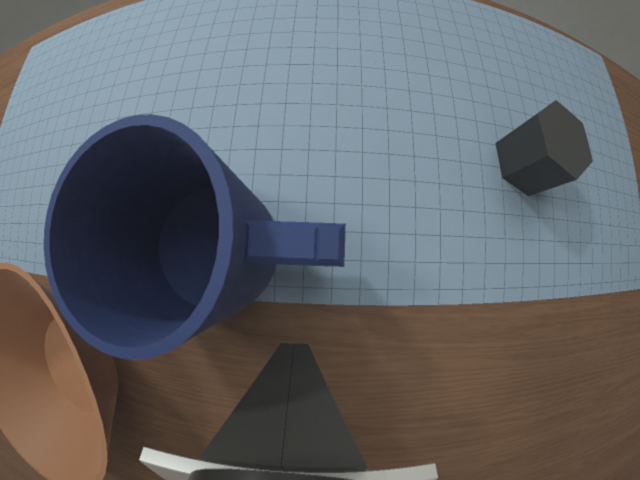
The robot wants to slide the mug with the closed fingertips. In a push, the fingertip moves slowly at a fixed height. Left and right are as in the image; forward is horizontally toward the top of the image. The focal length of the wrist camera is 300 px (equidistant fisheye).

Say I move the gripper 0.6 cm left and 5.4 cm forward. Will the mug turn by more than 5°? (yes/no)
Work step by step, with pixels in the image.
The push goes from (295, 349) to (280, 225).
In the image, it goes mostly up.
The center of mass is at (198, 244). Projected to the push's height, it's at (210, 246).
The push's line passes right of the center of mass.
Pushing up, right of the center of mass, turns it counterclockwise.
Answer: yes
